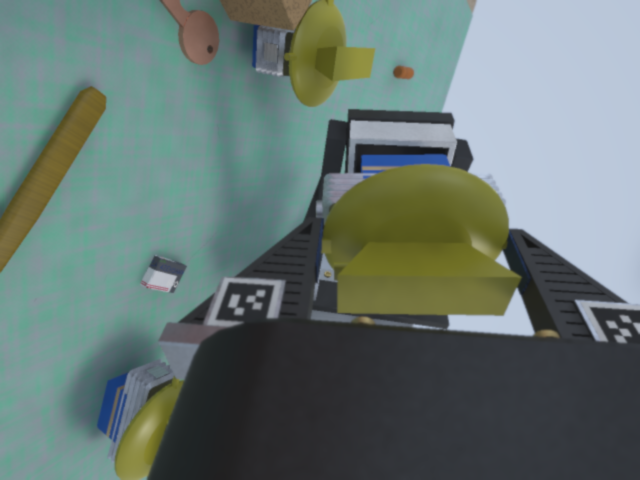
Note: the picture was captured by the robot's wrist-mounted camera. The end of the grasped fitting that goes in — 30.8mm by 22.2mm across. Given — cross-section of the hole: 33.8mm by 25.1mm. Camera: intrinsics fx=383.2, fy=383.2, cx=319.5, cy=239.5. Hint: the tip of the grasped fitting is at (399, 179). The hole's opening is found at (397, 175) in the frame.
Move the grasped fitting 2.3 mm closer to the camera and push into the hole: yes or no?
No. That move goes the wrong way. Tilt the grasped fitting's back end 2° left, pivoting on its tip. Move the grasped fitting 2.3 mm farther from the camera. Then push it straight in.

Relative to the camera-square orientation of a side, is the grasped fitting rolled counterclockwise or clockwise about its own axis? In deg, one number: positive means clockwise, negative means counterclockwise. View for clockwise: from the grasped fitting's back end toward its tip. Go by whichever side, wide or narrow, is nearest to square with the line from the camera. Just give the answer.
+16

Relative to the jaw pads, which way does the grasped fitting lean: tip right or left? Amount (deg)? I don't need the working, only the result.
Left, 2°

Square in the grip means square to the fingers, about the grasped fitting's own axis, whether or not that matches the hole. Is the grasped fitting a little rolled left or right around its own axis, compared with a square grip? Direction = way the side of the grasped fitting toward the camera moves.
Left
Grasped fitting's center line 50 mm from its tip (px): (418, 271)
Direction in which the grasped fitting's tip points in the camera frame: [0.05, -0.66, 0.75]

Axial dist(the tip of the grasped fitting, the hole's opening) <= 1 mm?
No
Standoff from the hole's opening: 6.2 mm
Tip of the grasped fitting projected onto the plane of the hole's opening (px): (398, 170)
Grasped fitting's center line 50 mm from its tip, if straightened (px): (411, 271)
